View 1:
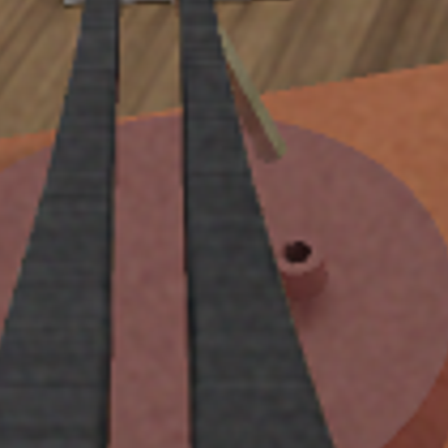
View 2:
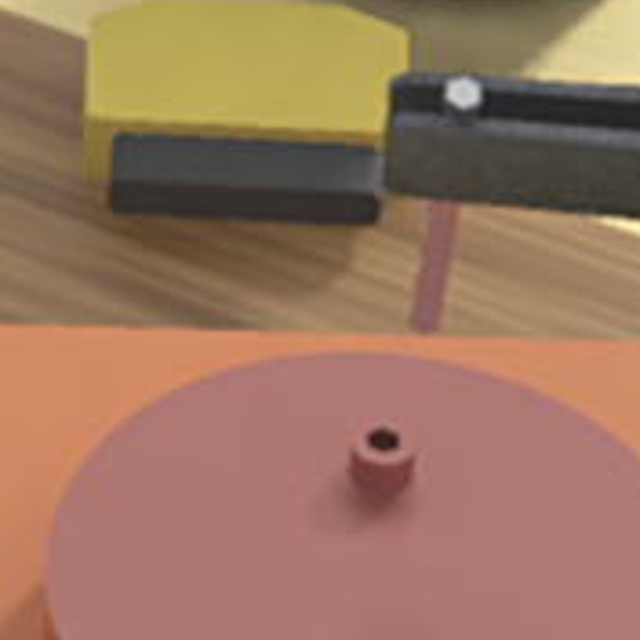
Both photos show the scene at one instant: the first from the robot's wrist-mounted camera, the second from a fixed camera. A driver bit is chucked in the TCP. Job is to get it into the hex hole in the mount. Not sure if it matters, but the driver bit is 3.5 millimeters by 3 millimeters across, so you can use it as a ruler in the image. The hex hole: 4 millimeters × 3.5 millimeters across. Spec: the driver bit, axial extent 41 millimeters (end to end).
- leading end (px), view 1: (273, 153)
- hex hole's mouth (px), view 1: (296, 252)
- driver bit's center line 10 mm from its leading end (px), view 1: (238, 89)
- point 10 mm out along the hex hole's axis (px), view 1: (289, 186)
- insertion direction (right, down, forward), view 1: [0.12, 0.85, 0.52]
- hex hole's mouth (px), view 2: (383, 440)
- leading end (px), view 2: (424, 322)
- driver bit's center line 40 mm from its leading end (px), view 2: (462, 99)
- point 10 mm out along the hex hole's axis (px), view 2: (389, 367)
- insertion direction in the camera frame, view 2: [0.01, 0.85, 0.53]
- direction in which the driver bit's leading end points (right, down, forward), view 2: [0.01, 0.65, 0.76]
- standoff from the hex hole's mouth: 0.018 m
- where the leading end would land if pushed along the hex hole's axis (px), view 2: (413, 453)
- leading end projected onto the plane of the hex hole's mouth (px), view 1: (286, 272)
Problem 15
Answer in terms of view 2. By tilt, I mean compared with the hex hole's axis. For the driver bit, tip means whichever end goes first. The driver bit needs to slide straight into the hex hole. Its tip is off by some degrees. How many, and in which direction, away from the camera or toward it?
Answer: 17 degrees, away from the camera.
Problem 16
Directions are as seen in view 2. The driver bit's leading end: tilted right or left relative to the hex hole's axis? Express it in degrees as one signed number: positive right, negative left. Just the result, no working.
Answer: -3
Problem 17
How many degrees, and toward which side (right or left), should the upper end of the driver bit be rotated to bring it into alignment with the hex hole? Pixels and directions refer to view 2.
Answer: 3° to the left
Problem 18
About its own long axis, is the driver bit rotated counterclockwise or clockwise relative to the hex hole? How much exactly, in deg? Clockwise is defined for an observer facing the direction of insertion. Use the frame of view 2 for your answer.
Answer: Unclear from this view: probably between 28° clockwise and 6° counterclockwise. I'd look again from closer, or from another side.
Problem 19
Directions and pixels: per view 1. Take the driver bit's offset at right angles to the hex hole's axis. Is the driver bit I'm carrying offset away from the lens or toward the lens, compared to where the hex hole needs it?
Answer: It's offset toward the lens.
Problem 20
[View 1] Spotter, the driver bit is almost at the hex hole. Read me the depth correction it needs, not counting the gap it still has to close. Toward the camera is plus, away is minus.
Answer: -3 mm
